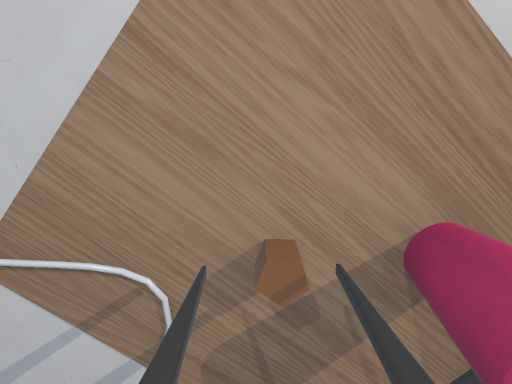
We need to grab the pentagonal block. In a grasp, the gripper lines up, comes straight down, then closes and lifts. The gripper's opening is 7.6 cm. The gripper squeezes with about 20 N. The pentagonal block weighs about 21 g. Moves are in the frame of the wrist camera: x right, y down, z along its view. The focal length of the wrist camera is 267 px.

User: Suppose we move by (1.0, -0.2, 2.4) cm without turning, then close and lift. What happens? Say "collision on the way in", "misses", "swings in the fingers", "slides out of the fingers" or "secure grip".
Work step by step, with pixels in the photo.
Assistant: Open fingertips: (228, 256) and (339, 254)
Their height above the table: 1.2 cm
Way in: clear.
The fingers overlap it by 1.7 cm from their tips.
Width at the pads: 2.6 cm
Once gripped, the pads press on it about 20° from head-on.
Weight: about 21 g
Center of mass: (280, 268), 0.9 cm horizontally from the middle of where it's gripped
The pads can hold that.
Answer: secure grip

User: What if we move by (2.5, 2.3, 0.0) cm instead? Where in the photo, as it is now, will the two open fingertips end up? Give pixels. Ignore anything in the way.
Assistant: (248, 308) and (377, 306)

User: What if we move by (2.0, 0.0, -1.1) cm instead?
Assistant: (238, 275) and (376, 273)

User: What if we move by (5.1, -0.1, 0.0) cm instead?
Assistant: (294, 268) and (422, 266)

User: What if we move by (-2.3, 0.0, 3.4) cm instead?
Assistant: (183, 256) and (289, 254)

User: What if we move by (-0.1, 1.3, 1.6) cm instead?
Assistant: (209, 283) and (326, 281)

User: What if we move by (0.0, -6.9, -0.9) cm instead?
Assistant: (203, 150) and (340, 148)
